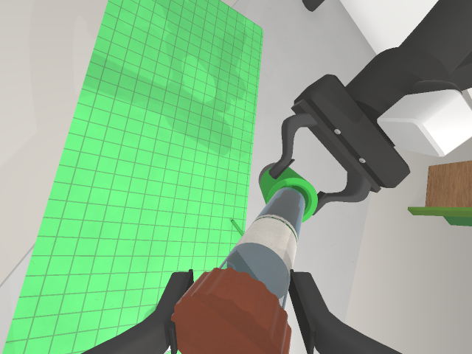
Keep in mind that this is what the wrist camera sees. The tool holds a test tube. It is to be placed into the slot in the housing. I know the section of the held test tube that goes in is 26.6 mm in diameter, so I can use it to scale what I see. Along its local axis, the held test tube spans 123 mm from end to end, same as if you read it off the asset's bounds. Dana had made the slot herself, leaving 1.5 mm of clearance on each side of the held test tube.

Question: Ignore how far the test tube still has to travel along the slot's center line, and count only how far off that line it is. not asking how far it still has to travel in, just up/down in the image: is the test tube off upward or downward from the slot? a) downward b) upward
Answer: b

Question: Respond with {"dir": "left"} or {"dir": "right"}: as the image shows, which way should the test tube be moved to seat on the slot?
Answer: {"dir": "right"}

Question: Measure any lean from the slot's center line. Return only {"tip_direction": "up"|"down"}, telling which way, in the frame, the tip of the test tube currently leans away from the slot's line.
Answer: {"tip_direction": "down"}

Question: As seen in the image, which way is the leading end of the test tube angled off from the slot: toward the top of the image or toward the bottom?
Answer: bottom

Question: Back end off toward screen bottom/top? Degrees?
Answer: Toward screen top, 2°

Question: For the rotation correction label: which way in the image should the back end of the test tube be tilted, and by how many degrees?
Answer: Right, 22°

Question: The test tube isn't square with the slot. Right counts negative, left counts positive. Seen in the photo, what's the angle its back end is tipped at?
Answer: 22°

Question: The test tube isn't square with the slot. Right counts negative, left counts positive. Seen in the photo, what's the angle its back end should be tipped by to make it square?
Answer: -22°
